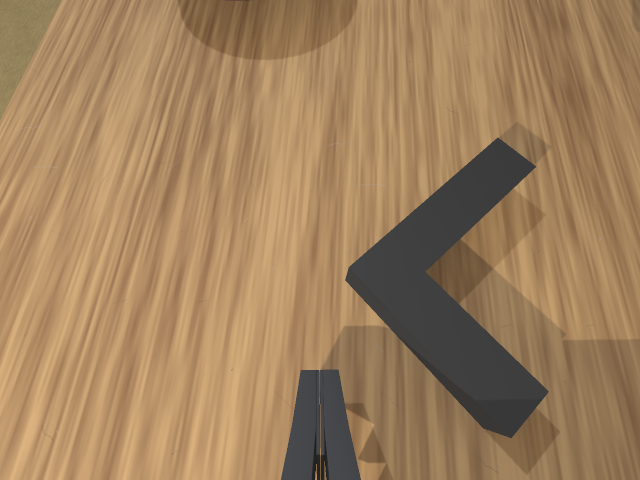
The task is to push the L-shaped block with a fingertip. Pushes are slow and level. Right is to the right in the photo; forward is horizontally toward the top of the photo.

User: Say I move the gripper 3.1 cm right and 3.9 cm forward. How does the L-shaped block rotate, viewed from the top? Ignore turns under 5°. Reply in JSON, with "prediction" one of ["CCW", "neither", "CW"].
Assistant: {"prediction": "CW"}
